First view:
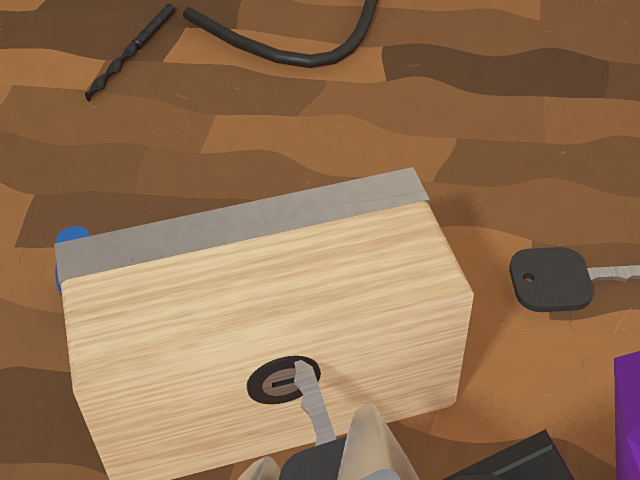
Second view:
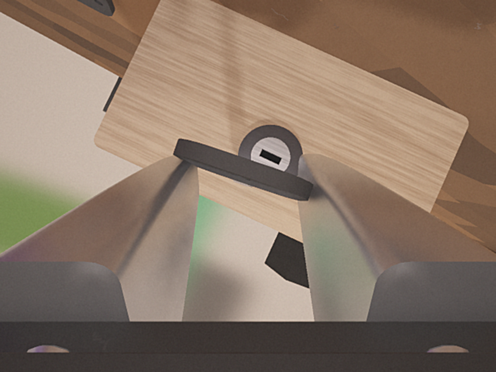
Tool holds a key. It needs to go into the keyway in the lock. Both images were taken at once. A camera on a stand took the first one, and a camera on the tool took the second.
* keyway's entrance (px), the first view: x=284, y=382
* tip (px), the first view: x=298, y=363
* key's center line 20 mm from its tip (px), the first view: x=318, y=427
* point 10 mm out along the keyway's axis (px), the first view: x=293, y=412
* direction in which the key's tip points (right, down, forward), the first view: [-0.27, -0.71, 0.65]
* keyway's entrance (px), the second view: x=270, y=157
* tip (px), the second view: x=245, y=182
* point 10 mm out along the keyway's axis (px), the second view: x=272, y=152
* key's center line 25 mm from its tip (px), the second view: x=244, y=177
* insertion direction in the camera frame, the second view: [0.00, 0.04, 1.00]
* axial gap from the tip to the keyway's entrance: 2 mm
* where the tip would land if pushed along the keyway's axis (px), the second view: x=245, y=182
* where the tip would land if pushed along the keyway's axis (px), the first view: x=296, y=356

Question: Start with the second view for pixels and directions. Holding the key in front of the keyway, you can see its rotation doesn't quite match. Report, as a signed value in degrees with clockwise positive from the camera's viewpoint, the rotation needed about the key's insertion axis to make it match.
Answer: +6 degrees

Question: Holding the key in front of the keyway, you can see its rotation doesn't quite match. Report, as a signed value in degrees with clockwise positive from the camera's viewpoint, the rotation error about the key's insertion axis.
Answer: -6 degrees

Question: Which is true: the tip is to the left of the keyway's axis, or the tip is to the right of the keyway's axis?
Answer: left

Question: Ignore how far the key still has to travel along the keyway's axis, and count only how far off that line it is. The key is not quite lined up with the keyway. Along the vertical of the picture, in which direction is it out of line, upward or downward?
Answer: Downward

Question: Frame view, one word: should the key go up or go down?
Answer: up

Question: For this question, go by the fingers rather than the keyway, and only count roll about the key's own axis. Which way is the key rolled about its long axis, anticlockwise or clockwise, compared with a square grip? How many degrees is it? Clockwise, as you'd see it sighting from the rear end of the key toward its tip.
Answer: 19° clockwise
